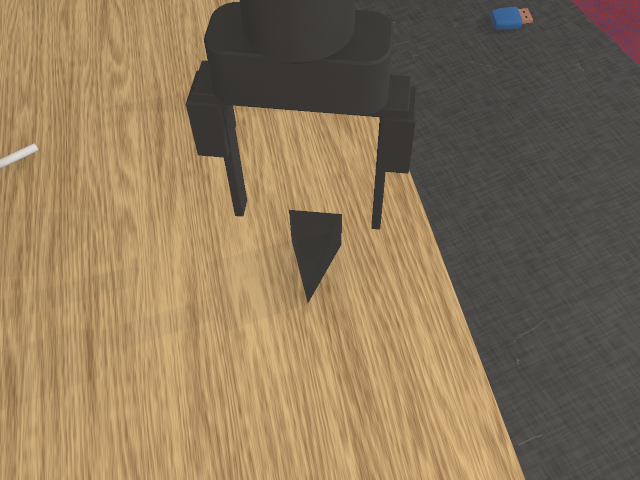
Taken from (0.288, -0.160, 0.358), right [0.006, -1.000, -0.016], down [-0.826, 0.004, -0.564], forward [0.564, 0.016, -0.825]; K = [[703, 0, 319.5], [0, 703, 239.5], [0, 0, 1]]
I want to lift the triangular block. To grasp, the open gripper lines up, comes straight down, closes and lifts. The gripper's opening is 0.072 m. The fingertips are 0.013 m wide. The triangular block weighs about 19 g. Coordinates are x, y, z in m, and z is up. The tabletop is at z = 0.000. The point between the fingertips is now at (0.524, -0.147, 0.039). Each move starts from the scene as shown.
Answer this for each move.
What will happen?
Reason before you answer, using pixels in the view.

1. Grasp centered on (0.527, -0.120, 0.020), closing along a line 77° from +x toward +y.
Open fingertips: (206, 219) and (324, 240)
Their height above the table: 0.020 m
Way in: a finger hits the triangular block at (328, 238).
Answer: A finger hits the triangular block on the way in.

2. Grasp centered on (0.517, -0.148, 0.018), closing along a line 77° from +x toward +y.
Open fingertips: (251, 234) and (371, 256)
Their height above the table: 0.018 m
Way in: clear.
The fingers overlap it by 0.014 m from their tips.
Width at the pads: 0.024 m
Once gripped, the pads press on it about 20° from head-on.
Weight: about 19 g
Center of mass: (313, 247), 0.000 m horizontally from the middle of where it's gripped
The pads can hold that.
Answer: It's held firmly, and lifts cleanly.

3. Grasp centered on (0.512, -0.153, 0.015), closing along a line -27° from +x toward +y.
Open fingertips: (290, 303) and (347, 211)
Their height above the table: 0.015 m
Way in: clear.
The fingers overlap it by 0.017 m from their tips.
Width at the pads: 0.045 m
Once gripped, the pads press on it head-on.
Weight: about 19 g
Center of mass: (313, 247), 0.008 m horizontally from the middle of where it's gripped
The pads can hold that.
Answer: It's held firmly, and lifts cleanly.
